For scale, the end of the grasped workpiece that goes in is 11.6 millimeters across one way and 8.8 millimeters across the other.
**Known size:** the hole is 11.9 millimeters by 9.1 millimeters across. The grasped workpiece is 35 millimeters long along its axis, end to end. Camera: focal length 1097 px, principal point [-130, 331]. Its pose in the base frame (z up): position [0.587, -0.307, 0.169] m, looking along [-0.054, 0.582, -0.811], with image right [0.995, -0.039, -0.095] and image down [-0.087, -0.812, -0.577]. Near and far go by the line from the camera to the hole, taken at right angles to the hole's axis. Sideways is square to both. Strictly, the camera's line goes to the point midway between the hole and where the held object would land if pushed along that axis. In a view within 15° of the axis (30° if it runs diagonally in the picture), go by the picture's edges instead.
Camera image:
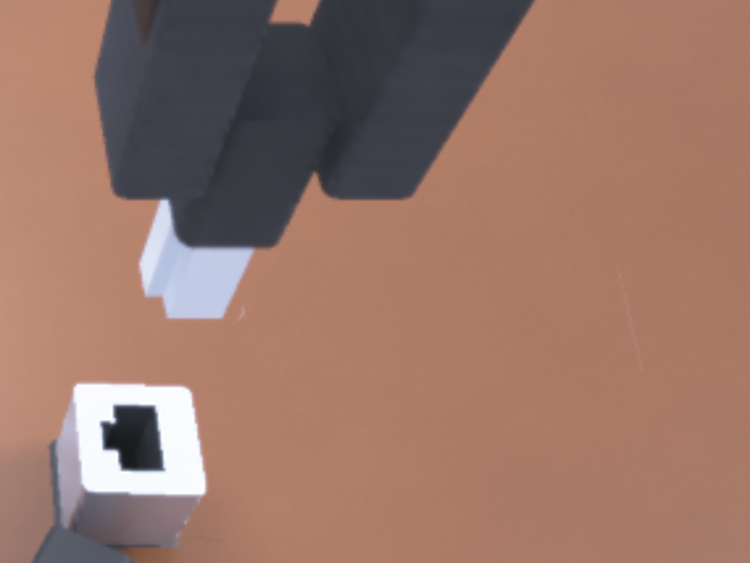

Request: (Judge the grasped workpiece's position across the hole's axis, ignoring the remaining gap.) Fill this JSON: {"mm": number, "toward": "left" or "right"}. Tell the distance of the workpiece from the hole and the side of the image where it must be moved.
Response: {"mm": 2, "toward": "right"}
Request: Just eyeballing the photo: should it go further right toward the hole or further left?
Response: It should go further right.
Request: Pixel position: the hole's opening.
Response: [138, 437]
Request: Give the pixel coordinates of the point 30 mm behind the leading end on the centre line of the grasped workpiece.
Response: [257, 105]
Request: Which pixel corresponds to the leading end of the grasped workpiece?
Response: [186, 280]
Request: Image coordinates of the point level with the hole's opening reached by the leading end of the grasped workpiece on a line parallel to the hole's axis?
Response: [121, 436]
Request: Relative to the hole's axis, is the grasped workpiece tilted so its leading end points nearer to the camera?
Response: No
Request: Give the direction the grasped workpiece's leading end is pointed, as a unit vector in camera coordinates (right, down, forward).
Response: [0.00, 0.55, 0.83]
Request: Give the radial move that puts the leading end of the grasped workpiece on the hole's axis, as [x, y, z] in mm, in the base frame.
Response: [2.6, -0.2, -0.3]
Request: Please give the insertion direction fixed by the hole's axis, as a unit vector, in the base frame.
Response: [-0.12, 0.01, -0.99]
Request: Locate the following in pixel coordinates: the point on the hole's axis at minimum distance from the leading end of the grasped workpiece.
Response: [207, 281]
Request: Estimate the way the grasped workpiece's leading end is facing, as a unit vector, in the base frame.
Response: [-0.09, 0.03, -1.00]
